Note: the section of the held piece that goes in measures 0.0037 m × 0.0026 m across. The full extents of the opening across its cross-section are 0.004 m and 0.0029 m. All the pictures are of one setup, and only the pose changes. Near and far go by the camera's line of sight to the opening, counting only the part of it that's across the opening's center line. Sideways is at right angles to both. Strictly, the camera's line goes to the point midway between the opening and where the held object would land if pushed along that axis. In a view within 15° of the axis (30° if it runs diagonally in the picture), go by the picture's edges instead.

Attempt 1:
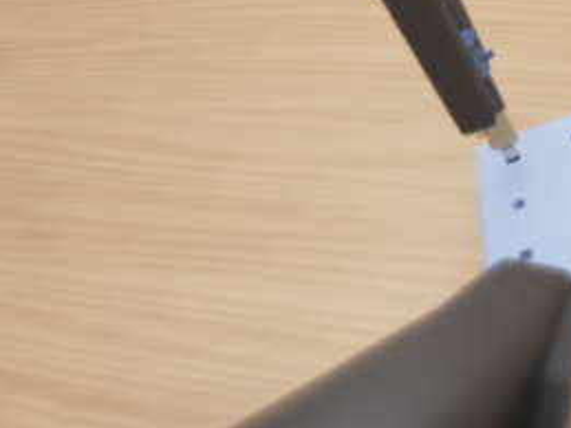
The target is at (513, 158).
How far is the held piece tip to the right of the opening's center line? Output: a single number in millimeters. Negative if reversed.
0.0
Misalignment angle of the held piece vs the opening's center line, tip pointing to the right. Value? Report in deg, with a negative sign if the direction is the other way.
0
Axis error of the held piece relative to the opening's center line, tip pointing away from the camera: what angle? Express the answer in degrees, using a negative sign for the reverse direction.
0
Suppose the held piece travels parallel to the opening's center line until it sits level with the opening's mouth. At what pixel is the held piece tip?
(513, 158)

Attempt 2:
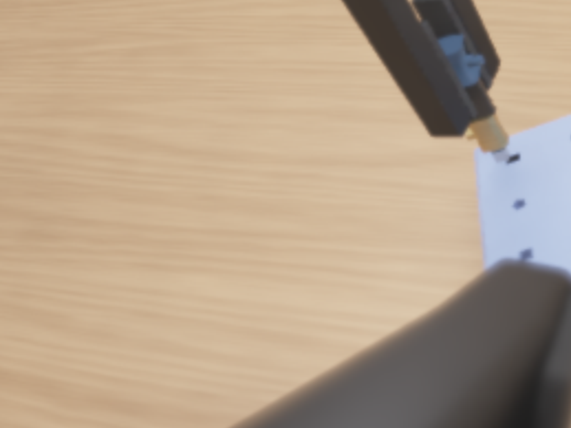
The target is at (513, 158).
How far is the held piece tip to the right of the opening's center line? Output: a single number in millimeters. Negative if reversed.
-2.2
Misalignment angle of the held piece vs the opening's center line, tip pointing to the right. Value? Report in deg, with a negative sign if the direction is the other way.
1
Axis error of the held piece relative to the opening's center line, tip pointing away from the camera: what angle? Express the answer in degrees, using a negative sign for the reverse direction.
-1
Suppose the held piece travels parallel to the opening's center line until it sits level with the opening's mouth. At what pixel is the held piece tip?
(504, 161)

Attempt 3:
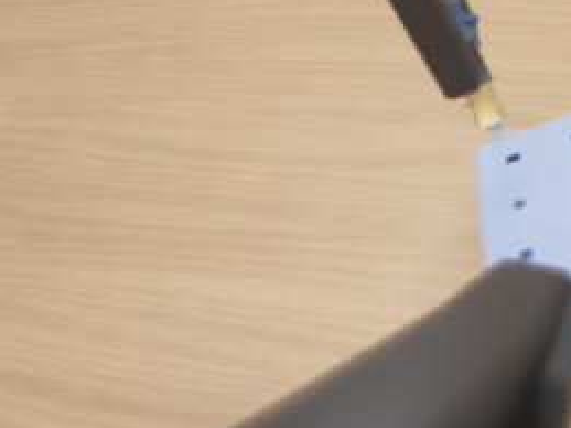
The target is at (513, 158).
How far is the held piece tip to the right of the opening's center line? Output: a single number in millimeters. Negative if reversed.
-0.4
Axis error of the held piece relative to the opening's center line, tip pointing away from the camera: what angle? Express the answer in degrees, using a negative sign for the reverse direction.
-17
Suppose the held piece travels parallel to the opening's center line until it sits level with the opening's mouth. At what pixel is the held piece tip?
(512, 161)

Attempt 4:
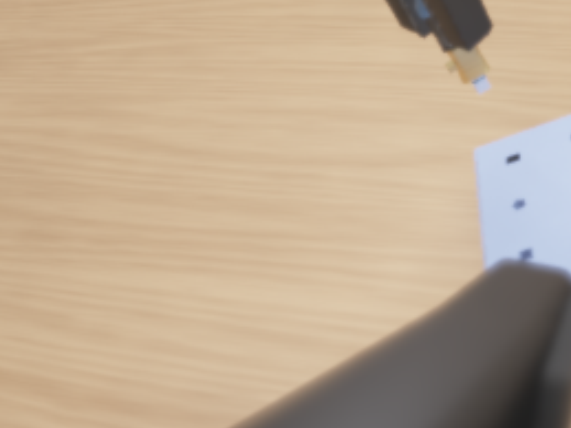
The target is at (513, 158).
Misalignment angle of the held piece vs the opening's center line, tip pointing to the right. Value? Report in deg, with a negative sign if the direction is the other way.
1
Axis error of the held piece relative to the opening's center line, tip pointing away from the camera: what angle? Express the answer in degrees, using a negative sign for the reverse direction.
0
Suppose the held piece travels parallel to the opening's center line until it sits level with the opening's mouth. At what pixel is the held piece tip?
(511, 143)

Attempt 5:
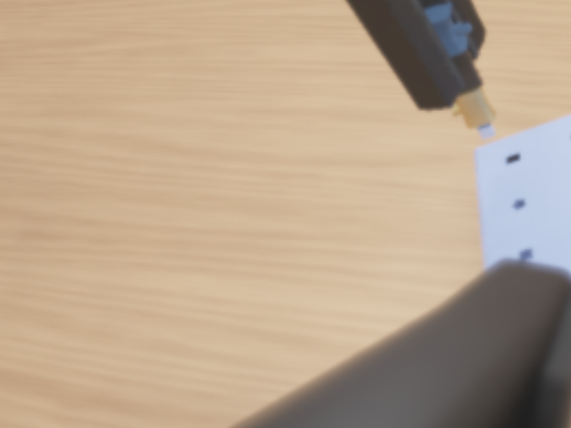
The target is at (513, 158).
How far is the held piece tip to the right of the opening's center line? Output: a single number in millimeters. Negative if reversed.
-2.6
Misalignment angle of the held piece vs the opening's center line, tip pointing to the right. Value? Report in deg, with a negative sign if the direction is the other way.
-1
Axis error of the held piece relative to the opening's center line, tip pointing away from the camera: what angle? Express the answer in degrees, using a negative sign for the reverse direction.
-1
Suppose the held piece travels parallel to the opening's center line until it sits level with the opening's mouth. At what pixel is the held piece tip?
(503, 161)

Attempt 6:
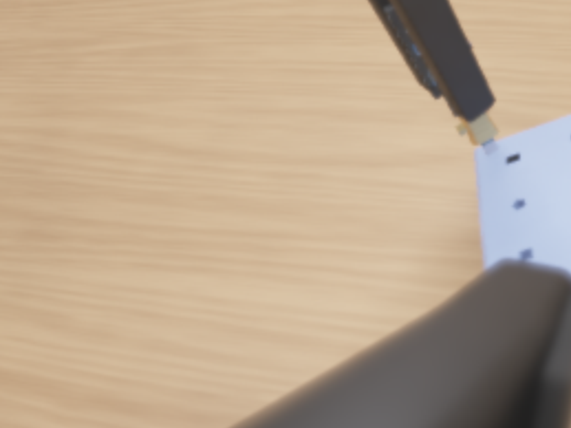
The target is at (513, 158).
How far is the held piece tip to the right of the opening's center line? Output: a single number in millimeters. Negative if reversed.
-3.7
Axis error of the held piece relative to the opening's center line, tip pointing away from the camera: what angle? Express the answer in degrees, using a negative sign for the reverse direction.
-1
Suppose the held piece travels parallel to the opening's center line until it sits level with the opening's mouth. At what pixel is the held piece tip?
(493, 152)

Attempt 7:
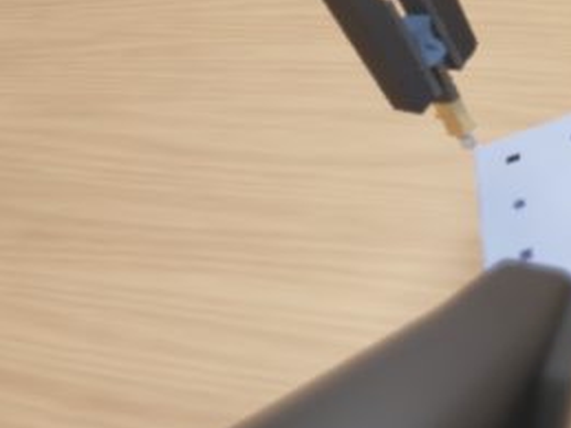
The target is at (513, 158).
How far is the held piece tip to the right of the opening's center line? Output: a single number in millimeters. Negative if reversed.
-8.1
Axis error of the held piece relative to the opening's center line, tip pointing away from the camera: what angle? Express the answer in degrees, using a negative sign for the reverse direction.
-7
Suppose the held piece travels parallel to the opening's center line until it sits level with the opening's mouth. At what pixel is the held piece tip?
(481, 166)

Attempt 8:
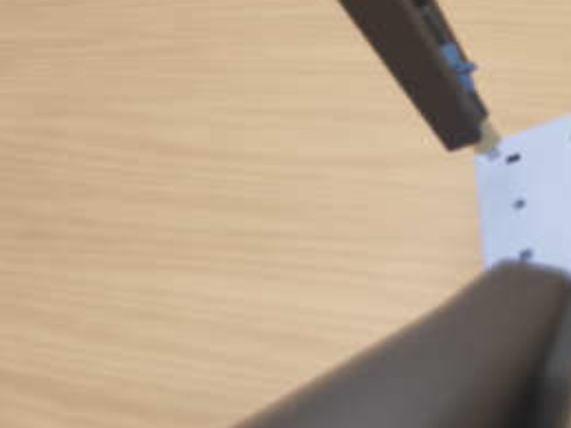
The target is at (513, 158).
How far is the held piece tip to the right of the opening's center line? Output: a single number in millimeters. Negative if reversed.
-3.9
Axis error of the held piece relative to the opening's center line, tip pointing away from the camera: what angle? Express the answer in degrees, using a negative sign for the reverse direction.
10
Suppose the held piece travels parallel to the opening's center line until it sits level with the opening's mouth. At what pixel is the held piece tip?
(498, 163)
